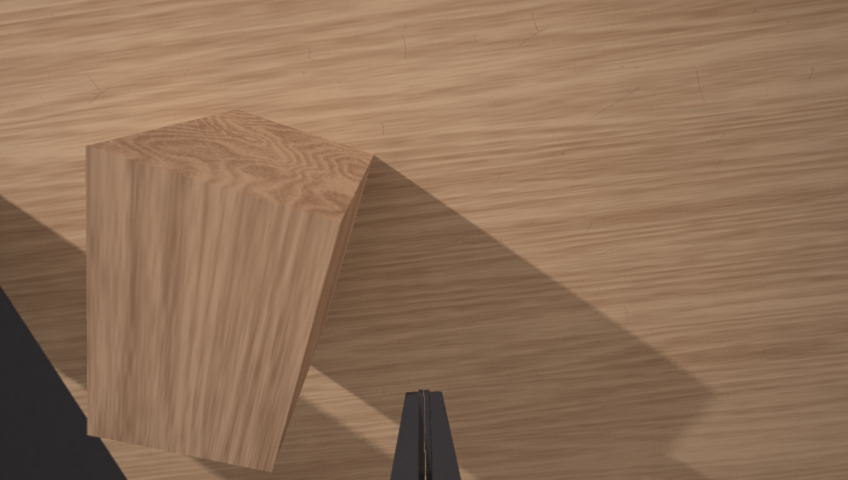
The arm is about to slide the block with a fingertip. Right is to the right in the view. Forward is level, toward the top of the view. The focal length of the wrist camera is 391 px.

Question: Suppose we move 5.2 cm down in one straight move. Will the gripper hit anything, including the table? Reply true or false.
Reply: false

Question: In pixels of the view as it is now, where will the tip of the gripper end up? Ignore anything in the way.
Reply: [422, 322]

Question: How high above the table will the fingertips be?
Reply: 1.8 cm

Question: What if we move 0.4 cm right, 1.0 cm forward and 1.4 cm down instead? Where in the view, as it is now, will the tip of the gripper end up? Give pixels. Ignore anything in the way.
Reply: [433, 356]

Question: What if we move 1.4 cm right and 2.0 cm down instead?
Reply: [456, 366]
